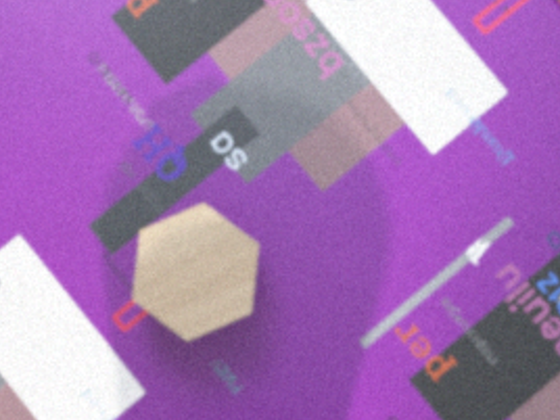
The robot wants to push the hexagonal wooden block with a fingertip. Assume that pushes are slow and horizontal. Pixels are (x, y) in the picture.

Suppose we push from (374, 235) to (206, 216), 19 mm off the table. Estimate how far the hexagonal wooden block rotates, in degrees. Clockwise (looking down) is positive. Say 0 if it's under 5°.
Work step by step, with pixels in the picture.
In the picture, it goes mostly left.
The center of mass is at (197, 270).
The push's line passes above the center of mass.
Pushing left, above the center of mass, turns it counterclockwise.
Answer: -35
